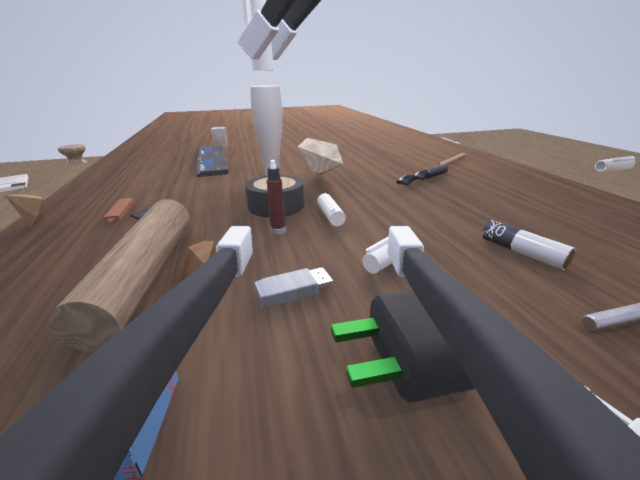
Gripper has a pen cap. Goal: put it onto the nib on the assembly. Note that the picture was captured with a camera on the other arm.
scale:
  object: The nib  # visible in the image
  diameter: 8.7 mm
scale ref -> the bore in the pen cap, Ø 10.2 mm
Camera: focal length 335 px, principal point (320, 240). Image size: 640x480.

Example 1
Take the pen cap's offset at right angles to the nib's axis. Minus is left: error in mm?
-1.4 mm
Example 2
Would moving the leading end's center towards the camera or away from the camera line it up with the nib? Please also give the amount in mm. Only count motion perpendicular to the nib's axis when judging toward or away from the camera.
Hard to tell from this view: probably between 10.0 mm towards and 2.0 mm away. I'd look again from closer, or from another side.
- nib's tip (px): (272, 160)
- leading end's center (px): (263, 70)
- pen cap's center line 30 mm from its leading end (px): (258, 11)
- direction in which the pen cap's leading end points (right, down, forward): [0.02, 0.89, 0.46]
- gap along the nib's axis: 54.1 mm
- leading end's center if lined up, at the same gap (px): (265, 70)
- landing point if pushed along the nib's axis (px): (270, 159)
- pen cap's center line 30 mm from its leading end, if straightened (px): (258, 11)
